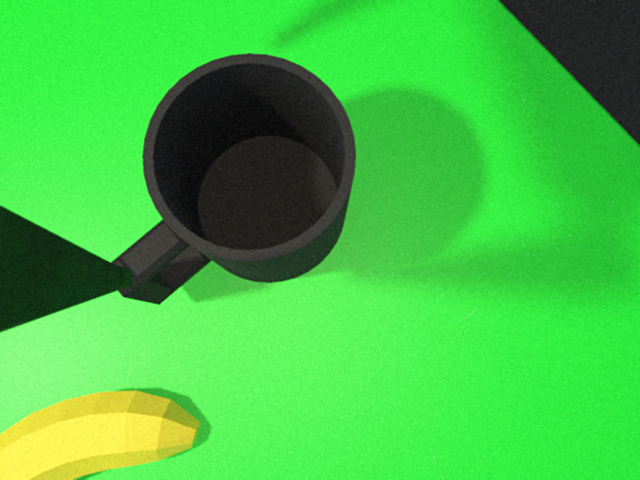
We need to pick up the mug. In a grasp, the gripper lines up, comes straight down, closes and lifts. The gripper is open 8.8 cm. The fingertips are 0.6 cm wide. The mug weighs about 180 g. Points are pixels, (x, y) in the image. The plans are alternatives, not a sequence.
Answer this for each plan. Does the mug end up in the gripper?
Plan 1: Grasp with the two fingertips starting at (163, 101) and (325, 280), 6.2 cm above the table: Yes
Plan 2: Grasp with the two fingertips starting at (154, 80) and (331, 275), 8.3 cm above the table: Yes
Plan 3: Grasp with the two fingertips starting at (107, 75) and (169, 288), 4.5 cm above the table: Yes
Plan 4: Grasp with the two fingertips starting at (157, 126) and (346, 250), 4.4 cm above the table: Yes
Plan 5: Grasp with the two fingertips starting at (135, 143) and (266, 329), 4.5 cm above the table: Yes
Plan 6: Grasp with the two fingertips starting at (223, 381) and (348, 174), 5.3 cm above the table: No
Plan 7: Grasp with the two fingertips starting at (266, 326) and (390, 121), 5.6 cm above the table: No
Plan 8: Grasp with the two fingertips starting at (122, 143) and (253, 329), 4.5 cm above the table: Yes
